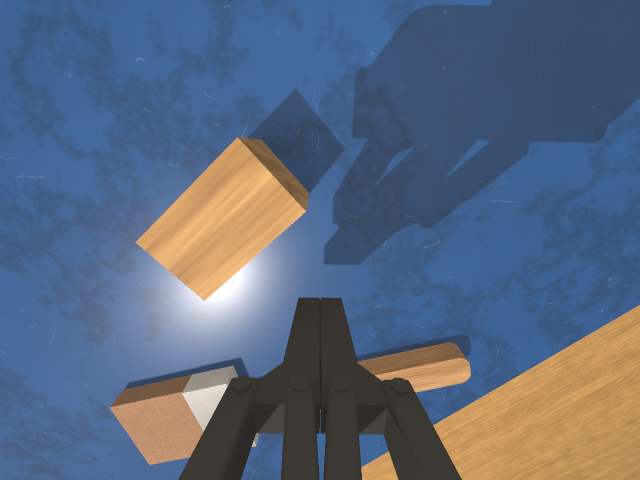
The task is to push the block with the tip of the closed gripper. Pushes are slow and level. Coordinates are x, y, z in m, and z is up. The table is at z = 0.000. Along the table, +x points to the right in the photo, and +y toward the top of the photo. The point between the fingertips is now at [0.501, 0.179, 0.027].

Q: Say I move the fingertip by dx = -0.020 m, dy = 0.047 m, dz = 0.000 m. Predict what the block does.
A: It slides, and turns counterclockwise by about 35° (seen from above).

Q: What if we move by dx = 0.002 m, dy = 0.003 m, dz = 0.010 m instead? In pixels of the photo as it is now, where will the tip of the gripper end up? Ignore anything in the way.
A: [324, 314]
